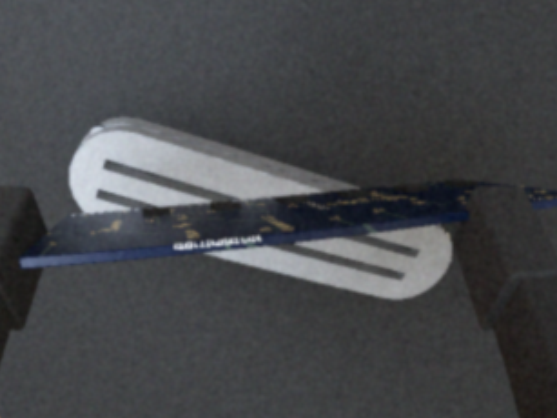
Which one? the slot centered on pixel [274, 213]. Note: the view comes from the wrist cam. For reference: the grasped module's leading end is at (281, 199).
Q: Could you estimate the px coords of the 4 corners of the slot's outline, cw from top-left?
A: (108, 159), (418, 249), (413, 257), (106, 170)

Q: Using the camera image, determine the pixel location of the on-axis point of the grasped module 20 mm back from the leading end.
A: (308, 209)

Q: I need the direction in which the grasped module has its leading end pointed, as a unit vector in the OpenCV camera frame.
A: [-0.21, -0.07, 0.98]

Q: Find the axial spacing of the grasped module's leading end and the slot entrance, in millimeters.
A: 20.8

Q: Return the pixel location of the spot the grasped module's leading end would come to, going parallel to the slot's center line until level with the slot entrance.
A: (272, 159)

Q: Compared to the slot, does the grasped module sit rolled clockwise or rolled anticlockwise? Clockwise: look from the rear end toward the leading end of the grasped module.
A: anticlockwise

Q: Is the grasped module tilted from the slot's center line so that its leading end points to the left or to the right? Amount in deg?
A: 13° left

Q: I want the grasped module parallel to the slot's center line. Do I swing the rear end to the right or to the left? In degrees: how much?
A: 13° left

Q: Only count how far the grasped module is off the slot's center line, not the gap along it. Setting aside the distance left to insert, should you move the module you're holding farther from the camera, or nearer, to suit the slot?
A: Farther

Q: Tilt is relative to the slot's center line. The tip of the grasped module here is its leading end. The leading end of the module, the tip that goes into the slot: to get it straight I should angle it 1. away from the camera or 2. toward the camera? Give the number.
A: 2

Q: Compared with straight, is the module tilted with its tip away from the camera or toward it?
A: It's tilted with its tip away from the camera.
